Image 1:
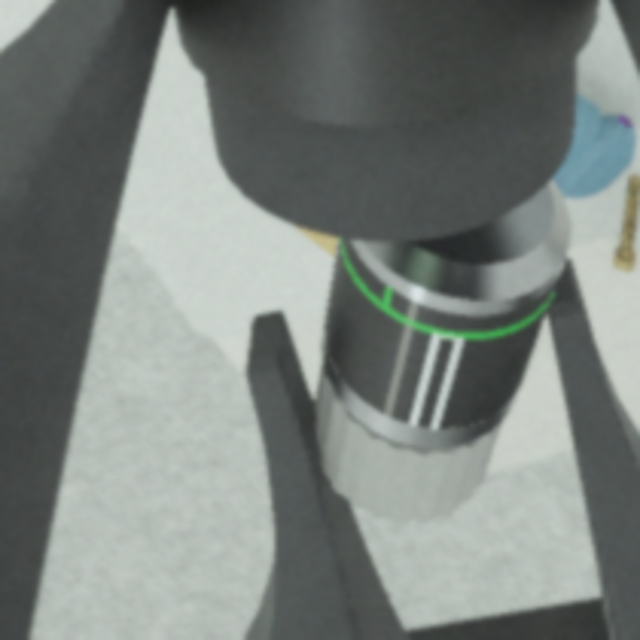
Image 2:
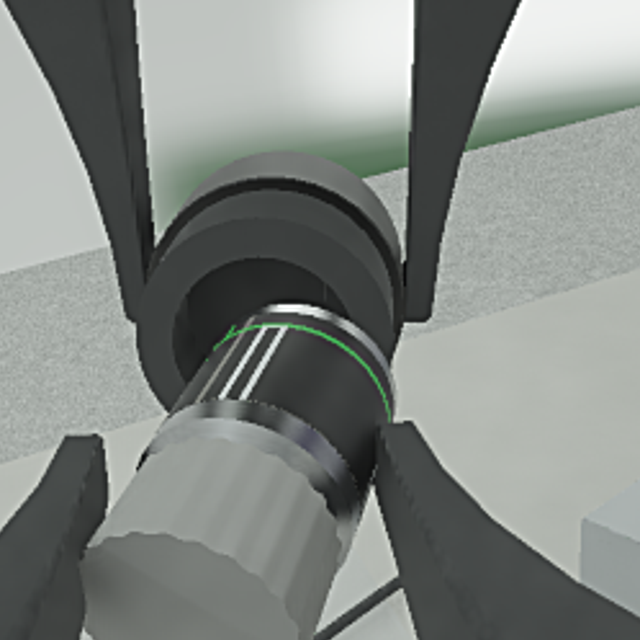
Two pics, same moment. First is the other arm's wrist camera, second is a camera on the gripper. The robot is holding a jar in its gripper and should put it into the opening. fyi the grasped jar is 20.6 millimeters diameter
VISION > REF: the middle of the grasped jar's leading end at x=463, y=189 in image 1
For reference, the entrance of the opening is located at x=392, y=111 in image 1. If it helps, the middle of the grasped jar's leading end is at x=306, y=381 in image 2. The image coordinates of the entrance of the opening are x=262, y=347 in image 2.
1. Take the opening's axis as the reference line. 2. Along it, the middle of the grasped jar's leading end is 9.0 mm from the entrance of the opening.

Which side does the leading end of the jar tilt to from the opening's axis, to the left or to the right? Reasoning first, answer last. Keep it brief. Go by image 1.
Leading end at x=463, y=189
30 mm back along its center line: x=410, y=393
If it were straight, that would be at x=468, y=418
The difference has a component of 56.8 px to the left
At about 9.7 px/mm, that's 56.8 / 9.7 = 5.9 mm
Its rear end leans asin(5.9 / 30) = 11° that way, so its leading end points to the right
Answer: right
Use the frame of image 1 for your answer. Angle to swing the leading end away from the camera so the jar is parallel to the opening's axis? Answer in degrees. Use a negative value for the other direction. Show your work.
Leading end at x=463, y=189
30 mm back along its center line: x=410, y=393
If it were straight, that would be at x=468, y=418
The difference has a component of 21.6 px further from the camera
At about 8.42 px/mm, that's 21.6 / 8.42 = 2.6 mm
Its rear end leans asin(2.6 / 30) = 5° that way, so its leading end points nearer to the camera
Answer: 5
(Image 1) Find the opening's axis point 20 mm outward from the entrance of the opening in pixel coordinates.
x=403, y=284
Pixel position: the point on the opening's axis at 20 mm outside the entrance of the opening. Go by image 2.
x=239, y=430
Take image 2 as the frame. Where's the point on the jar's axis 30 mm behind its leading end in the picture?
x=212, y=569
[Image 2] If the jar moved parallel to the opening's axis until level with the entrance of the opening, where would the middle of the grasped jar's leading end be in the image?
x=311, y=347
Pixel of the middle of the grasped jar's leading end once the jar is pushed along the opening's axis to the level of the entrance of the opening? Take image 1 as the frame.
x=461, y=107
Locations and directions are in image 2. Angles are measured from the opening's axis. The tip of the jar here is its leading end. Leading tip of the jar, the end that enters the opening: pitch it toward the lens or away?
Away
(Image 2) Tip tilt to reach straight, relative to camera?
8° away from the camera.
